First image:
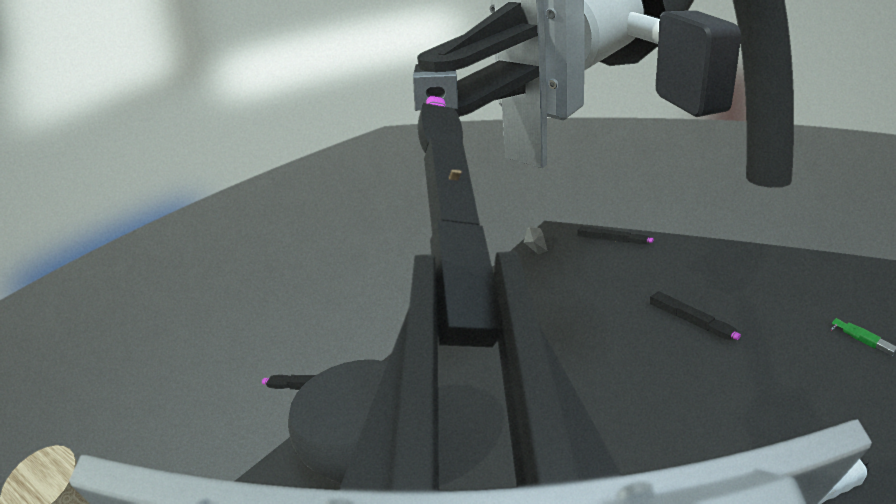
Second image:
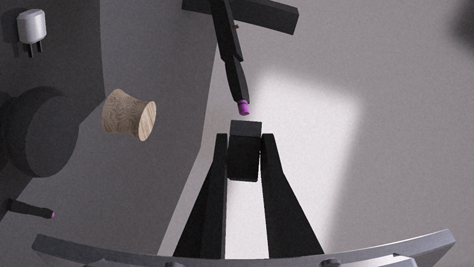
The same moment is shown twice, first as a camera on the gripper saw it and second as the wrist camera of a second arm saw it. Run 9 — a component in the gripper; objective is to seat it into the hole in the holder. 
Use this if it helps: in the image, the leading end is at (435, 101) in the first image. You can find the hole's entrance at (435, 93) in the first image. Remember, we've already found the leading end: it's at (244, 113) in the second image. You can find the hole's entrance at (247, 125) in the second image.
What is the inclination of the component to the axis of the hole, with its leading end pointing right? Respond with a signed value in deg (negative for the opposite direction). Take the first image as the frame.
-5

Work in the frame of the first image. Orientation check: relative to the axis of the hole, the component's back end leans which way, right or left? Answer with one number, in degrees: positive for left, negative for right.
-5

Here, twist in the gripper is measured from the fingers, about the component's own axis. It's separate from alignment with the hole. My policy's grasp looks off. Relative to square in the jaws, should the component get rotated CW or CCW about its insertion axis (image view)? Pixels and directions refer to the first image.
CCW

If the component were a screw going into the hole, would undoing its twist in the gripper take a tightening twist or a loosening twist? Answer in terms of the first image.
It would take a loosening twist of 17 degrees.

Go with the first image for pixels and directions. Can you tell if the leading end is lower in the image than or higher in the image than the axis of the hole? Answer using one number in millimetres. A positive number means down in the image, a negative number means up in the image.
1.6

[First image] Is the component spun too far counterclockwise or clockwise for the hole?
Clockwise

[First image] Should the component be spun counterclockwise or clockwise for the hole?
Counterclockwise

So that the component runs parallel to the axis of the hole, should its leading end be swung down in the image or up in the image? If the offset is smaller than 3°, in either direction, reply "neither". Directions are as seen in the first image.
down
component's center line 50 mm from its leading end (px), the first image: (451, 200)
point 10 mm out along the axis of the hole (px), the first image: (435, 100)
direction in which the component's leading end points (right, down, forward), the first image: [-0.10, -0.75, 0.65]
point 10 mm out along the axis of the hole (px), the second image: (248, 105)
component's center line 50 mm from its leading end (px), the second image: (224, 24)
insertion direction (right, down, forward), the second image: [-0.09, 0.96, -0.27]
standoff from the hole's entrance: 5.6 mm
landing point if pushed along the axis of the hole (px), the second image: (243, 125)
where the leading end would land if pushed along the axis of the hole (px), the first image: (435, 97)

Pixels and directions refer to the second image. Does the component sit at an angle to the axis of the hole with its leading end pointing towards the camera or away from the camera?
away

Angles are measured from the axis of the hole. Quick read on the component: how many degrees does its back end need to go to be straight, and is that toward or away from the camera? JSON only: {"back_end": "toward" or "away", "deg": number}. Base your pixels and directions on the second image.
{"back_end": "away", "deg": 3}
